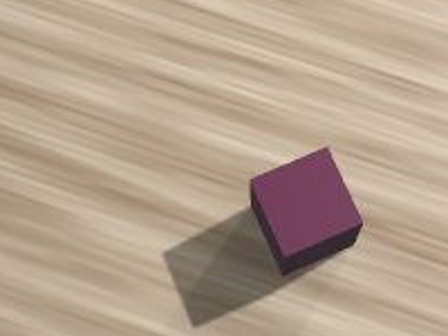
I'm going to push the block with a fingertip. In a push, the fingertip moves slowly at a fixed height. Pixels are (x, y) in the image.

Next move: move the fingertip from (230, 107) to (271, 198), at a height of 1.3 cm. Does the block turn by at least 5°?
Yes
